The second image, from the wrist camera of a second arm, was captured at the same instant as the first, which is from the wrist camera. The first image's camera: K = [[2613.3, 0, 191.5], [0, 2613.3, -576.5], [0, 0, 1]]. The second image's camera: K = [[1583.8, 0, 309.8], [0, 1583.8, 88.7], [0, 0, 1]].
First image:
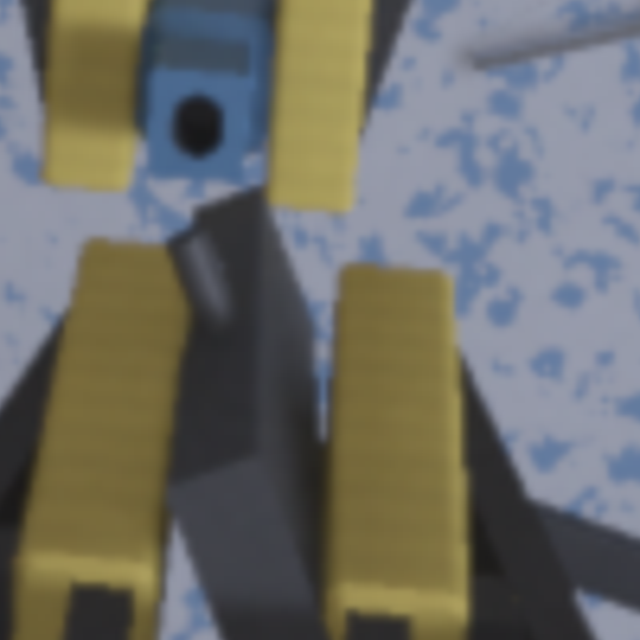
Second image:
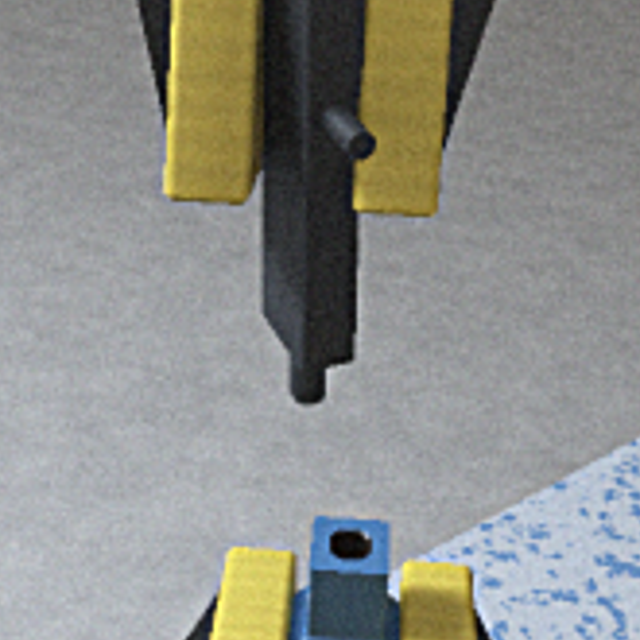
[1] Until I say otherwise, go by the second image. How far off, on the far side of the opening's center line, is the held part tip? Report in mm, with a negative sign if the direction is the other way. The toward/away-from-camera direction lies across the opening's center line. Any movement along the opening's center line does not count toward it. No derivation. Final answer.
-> 2.2
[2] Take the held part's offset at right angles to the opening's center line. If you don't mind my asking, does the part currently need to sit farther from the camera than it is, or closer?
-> closer
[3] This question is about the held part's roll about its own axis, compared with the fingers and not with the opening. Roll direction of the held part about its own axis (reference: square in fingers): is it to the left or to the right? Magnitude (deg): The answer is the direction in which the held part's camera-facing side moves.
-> Hard to tell from this view: probably between 5° right and 33° right. I'd look again from closer, or from another side.
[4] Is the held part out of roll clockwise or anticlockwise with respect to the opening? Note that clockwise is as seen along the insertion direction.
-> anticlockwise
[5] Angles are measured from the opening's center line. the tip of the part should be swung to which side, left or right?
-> left
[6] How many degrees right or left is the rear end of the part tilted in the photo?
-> 2° left.
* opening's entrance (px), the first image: (197, 126)
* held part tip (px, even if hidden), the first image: (253, 240)
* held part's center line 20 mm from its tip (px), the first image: (252, 348)
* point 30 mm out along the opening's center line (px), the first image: (169, 305)
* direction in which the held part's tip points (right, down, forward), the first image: [0.03, -0.01, 1.00]
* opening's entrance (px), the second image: (350, 544)
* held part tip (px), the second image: (306, 393)
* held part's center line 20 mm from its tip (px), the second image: (309, 197)
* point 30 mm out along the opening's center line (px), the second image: (369, 246)
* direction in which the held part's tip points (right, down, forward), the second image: [-0.01, 0.91, 0.40]
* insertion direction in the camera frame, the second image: [-0.05, 0.95, 0.32]
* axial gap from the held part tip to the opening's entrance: 14.1 mm
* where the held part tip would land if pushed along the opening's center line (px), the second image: (299, 527)
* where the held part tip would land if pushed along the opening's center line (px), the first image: (261, 160)
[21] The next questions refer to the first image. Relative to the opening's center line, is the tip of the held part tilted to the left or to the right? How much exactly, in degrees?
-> 1° left
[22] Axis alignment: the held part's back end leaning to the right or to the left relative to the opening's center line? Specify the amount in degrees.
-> 1° right
